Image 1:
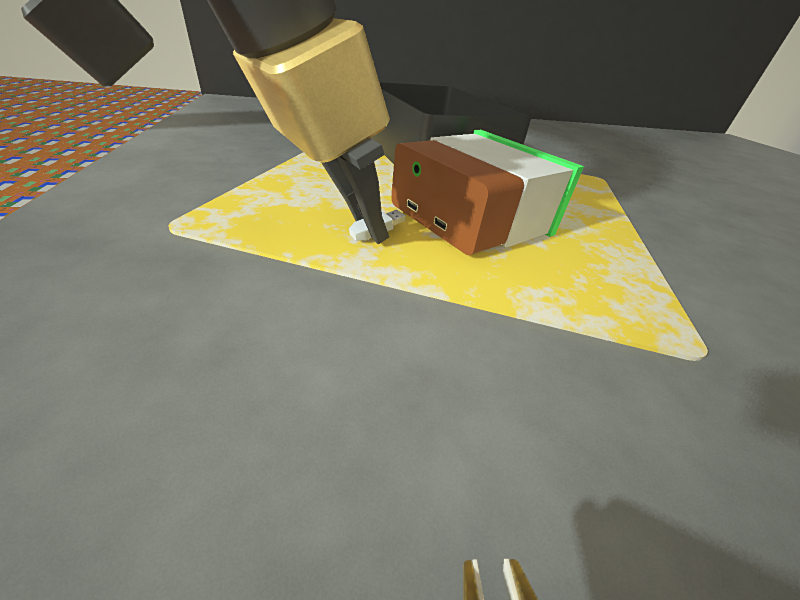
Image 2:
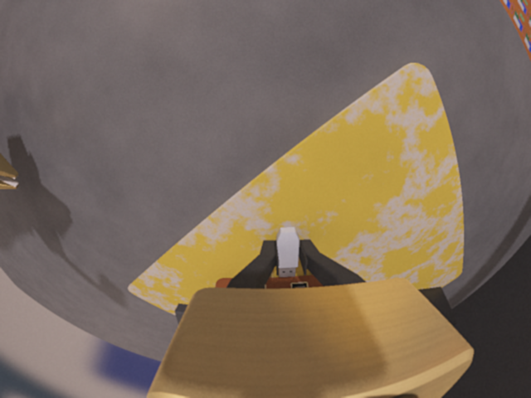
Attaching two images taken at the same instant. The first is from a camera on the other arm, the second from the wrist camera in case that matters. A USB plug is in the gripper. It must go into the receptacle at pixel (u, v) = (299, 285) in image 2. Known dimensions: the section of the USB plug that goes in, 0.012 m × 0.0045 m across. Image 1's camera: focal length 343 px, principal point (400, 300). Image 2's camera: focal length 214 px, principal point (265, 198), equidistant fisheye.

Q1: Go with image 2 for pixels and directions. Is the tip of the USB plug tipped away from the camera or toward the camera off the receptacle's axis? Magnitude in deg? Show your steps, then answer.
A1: Tip at (287, 274)
30 mm back along its center line: (287, 244)
If it were straight, that would be at (287, 249)
The difference has a component of 5.6 px away from the camera
At about 1.14 px/mm, that's 5.6 / 1.14 = 4.9 mm
Its back end leans asin(4.9 / 30) = 9° that way, so its tip points toward the camera
=> toward, 9°
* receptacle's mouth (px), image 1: (412, 205)
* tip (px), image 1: (401, 214)
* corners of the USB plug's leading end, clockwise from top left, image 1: (396, 209), (405, 215), (405, 220), (396, 214)
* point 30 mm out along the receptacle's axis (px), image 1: (380, 212)
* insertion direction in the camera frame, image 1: [0.81, -0.30, 0.50]
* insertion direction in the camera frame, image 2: [0.06, 0.80, 0.59]
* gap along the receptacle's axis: 18.5 mm
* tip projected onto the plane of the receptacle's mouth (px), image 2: (286, 286)
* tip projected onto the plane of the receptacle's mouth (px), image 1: (420, 210)
